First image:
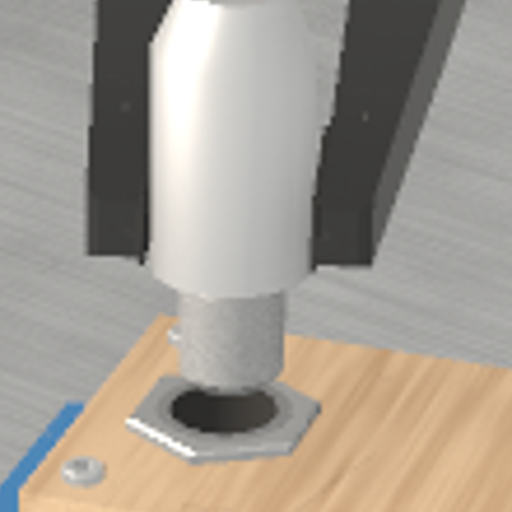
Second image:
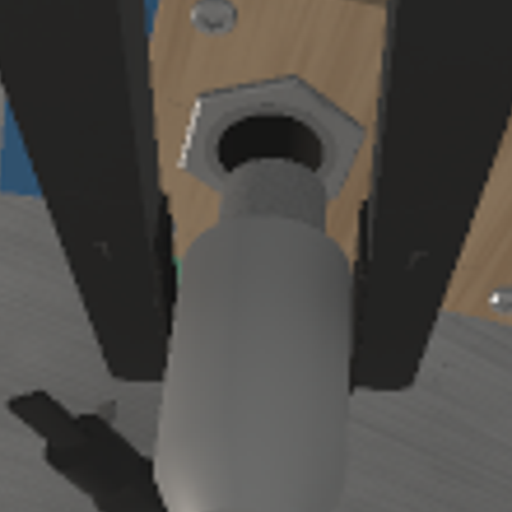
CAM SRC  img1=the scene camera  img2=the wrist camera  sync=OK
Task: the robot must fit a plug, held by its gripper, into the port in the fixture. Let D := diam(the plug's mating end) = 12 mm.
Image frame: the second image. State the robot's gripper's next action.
Move the plug 0.9 mm left and 1.2 mm to the near side. Then push it straight in.
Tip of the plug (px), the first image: (231, 379)
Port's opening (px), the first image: (224, 408)
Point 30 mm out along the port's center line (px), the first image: (229, 164)
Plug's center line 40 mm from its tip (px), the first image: (234, 45)
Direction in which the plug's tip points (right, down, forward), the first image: [-0.03, 0.97, 0.24]
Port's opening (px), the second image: (270, 152)
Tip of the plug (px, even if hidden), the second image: (275, 186)
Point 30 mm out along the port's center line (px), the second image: (254, 357)
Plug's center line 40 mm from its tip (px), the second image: (249, 480)
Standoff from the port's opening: 4.3 mm
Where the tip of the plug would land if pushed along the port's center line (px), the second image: (277, 160)
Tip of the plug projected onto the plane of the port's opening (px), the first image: (230, 414)
